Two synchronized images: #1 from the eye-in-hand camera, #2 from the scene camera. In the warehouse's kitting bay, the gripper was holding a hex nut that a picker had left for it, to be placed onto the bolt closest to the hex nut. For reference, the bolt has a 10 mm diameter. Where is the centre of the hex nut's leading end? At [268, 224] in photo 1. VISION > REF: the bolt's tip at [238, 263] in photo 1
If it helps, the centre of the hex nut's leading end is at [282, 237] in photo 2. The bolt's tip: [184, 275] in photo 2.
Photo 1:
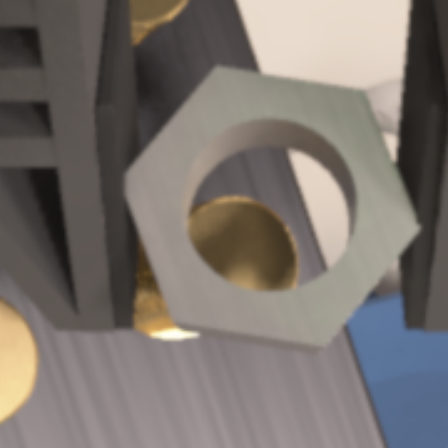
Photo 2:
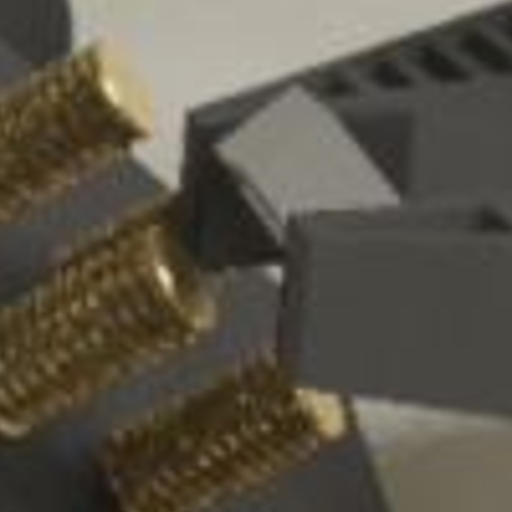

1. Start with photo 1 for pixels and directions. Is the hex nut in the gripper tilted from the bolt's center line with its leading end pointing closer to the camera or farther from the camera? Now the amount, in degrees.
19° farther

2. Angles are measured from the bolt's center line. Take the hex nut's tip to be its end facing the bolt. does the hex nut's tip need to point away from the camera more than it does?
no

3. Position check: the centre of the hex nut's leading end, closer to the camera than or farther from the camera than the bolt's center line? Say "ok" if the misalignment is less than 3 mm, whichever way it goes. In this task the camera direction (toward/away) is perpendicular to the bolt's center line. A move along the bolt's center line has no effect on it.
ok
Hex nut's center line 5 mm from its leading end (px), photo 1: [269, 213]
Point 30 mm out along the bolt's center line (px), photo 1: [433, 226]
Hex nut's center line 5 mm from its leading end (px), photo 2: [331, 200]
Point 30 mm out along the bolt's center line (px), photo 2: [504, 97]
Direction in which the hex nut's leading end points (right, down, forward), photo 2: [-0.79, 0.60, -0.10]
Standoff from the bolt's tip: 8.2 mm
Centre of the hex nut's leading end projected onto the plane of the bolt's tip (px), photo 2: [197, 284]
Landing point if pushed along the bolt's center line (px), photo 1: [226, 235]
